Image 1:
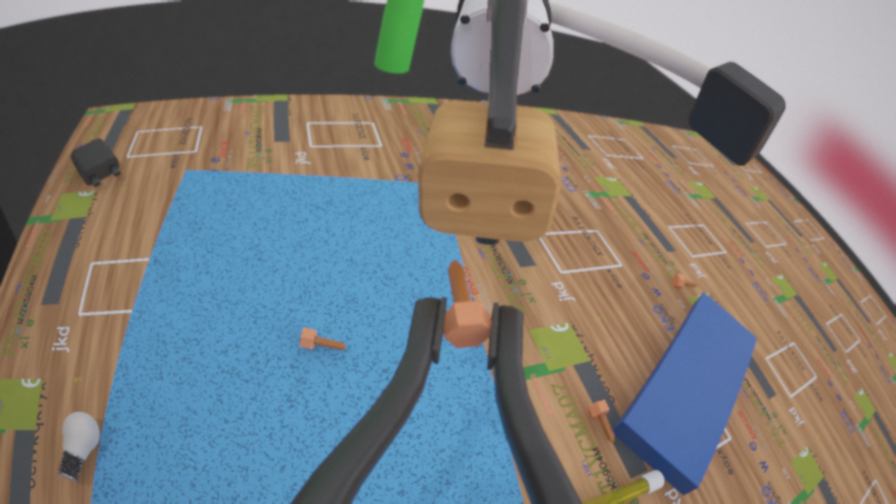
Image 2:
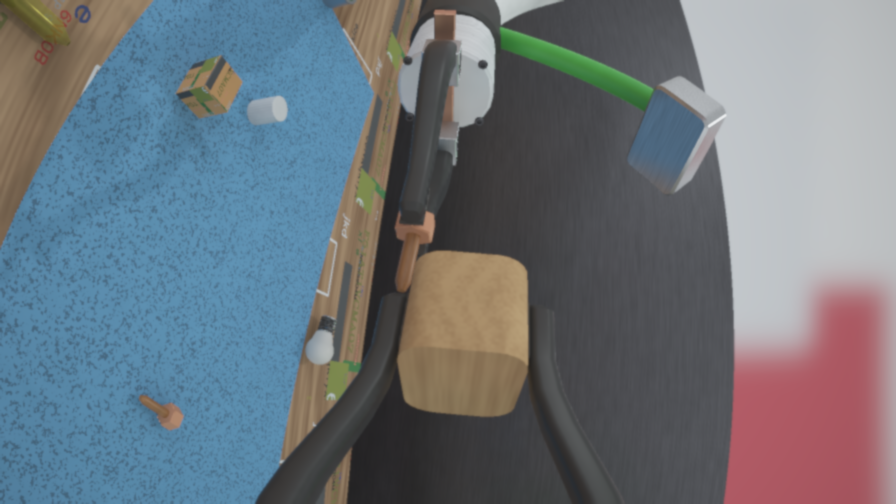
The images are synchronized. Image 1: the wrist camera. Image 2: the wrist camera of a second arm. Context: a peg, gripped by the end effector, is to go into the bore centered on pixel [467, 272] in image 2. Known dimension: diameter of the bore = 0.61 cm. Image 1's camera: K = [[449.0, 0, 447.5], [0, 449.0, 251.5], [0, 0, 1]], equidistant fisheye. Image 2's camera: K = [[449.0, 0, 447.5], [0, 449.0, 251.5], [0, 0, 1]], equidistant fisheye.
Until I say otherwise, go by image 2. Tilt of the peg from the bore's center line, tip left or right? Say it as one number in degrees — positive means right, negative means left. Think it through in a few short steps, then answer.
Tip at (401, 290)
20 mm back along its center line: (412, 237)
If it were straight, that would be at (410, 245)
The difference has a component of 1.8 px right
At about 2.84 px/mm, that's 1.8 / 2.84 = 0.6 mm
Its rear end leans asin(0.6 / 20) = 2° that way, so its tip points left
Answer: -2
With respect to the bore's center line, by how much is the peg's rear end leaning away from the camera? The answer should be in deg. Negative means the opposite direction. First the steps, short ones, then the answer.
Tip at (401, 290)
20 mm back along its center line: (412, 237)
If it were straight, that would be at (410, 245)
The difference has a component of 10.0 px towards the camera
At about 1.91 px/mm, that's 10.0 / 1.91 = 5.2 mm
Its rear end leans asin(5.2 / 20) = 15° that way, so its tip points away from the camera
Answer: -15
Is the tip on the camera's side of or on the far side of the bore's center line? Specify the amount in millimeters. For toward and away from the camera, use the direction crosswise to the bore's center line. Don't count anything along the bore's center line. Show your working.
Image 2: tip at (401, 290), bore at (467, 272)
Image 1: tip at (454, 263), bore at (522, 209)
Let g be the gap along the axis, d the offset away from image 2's camera, and s the offset to the right in image 2
s ≈ -19.1 mm
In image 2 it looks -8.0 mm out along the axis: 0.78 g - 0.63 d - 0.06 s = -8.0
In image 1 it looks -21.6 mm across the axis (right is positive): -1.0 d + 0.03 s = -21.6
Solving: g = 5.3 mm, d = 21.0 mm
Answer: 21.0 mm to the far side
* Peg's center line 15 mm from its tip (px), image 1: (461, 299)
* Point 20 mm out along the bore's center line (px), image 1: (522, 260)
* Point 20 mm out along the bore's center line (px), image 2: (472, 223)
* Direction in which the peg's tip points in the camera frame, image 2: [-0.16, 0.88, -0.44]
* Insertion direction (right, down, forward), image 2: [-0.10, 0.74, -0.66]
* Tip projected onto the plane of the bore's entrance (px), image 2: (398, 303)
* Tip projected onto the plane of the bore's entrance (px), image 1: (456, 251)
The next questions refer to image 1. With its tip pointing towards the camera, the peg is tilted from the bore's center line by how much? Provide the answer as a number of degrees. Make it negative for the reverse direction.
-3
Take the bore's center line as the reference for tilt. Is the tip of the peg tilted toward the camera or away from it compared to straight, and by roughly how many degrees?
Away from the camera, 3°
